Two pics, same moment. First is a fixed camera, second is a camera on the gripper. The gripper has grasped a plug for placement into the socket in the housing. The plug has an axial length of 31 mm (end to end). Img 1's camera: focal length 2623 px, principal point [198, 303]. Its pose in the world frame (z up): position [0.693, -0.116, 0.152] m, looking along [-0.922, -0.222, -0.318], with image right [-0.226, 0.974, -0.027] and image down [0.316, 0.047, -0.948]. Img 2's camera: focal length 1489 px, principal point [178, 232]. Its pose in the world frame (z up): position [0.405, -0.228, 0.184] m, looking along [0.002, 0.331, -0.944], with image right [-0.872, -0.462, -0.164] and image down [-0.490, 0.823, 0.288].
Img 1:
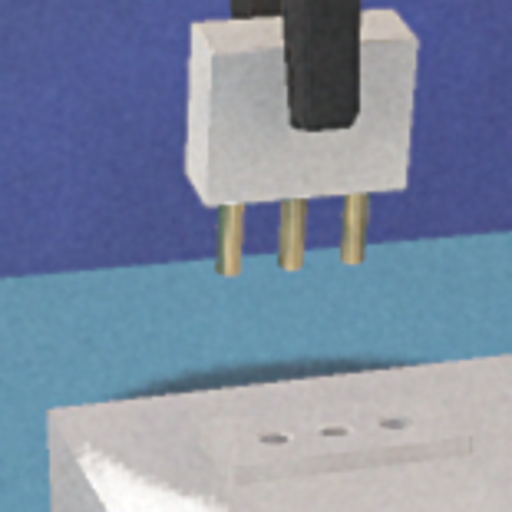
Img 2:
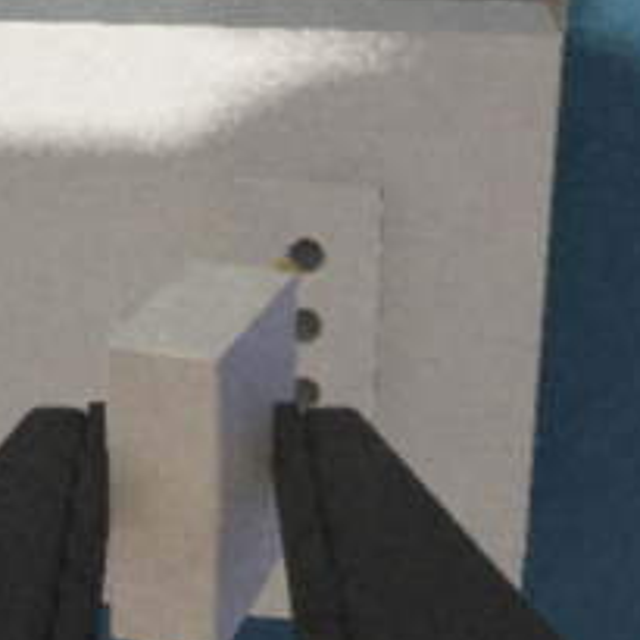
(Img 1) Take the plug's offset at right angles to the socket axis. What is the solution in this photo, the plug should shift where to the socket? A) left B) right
B

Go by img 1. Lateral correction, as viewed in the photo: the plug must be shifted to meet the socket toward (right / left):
Right

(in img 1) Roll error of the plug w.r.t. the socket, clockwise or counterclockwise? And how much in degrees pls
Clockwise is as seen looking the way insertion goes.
0°

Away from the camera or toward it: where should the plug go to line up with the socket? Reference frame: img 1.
Away from it

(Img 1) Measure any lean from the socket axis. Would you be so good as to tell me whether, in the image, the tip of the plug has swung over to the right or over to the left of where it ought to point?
It has swung 4° over to the left.

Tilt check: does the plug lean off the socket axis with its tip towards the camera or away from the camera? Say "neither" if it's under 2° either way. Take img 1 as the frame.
away

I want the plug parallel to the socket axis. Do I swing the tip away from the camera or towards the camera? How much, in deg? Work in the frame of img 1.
towards, 11°
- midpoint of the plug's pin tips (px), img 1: [290, 264]
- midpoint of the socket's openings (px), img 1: [334, 429]
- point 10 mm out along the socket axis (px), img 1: [333, 355]
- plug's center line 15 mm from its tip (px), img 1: [297, 154]
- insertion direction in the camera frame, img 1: [0.03, 0.95, 0.32]
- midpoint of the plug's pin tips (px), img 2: [282, 355]
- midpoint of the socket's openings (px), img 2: [304, 327]
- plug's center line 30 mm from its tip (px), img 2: [167, 498]
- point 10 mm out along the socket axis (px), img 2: [296, 361]
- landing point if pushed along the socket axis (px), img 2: [303, 278]
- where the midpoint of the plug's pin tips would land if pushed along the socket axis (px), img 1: [293, 435]
